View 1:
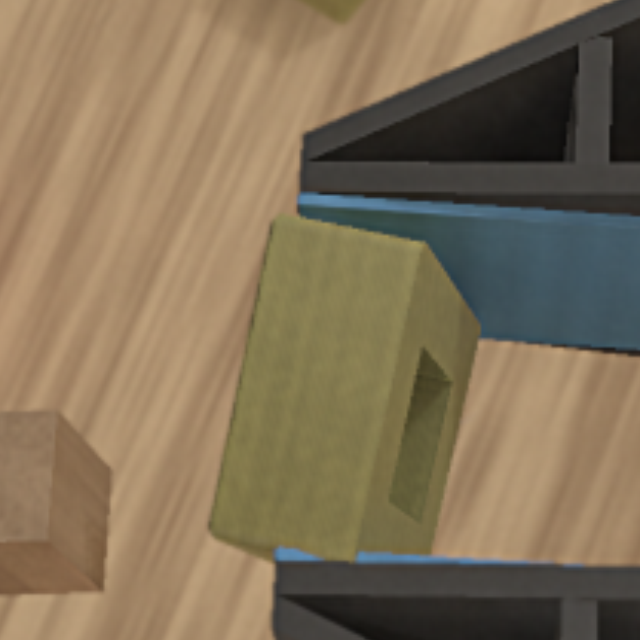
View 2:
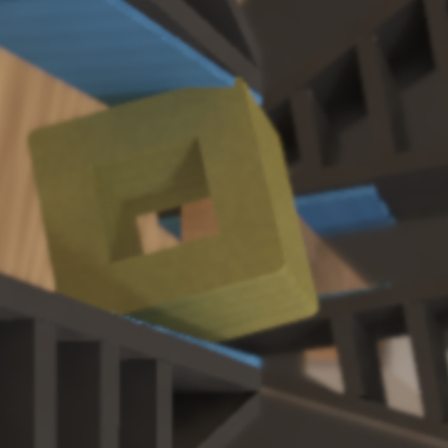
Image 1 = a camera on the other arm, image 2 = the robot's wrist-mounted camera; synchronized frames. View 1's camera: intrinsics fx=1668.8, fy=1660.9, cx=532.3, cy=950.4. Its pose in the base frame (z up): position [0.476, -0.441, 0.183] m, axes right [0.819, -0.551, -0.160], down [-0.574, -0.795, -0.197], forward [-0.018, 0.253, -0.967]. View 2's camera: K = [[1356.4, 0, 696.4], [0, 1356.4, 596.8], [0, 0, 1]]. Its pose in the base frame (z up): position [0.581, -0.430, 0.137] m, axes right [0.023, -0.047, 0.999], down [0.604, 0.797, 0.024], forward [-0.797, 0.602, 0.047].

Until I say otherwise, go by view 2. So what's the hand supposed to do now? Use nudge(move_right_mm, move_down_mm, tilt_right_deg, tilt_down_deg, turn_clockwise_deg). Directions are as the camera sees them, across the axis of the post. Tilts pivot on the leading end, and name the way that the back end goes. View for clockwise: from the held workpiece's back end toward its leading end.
nudge(-1.4, -4.3, 4, 14, 15)
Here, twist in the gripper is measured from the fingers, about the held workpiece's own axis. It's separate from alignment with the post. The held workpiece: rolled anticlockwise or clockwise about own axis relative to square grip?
Anticlockwise
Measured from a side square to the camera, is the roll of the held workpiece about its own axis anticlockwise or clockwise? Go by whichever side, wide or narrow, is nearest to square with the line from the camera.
Clockwise
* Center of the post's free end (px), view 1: (81, 503)
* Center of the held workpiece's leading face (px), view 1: (284, 409)
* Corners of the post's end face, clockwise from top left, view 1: (57, 409), (112, 470), (103, 592), (47, 540)
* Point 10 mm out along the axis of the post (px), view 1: (253, 496)
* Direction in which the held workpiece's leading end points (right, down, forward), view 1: [-0.96, -0.25, 0.12]
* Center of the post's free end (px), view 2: (226, 230)
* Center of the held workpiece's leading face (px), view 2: (197, 249)
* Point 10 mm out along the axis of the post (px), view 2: (186, 199)
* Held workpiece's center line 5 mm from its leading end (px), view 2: (170, 217)
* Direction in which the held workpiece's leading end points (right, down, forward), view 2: [0.04, 0.21, 0.98]
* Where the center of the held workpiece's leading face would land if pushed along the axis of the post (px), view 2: (243, 282)
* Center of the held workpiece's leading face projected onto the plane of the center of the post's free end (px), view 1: (76, 419)
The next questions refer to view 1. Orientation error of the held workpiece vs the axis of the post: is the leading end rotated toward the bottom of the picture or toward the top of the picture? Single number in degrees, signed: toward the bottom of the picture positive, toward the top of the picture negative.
-14
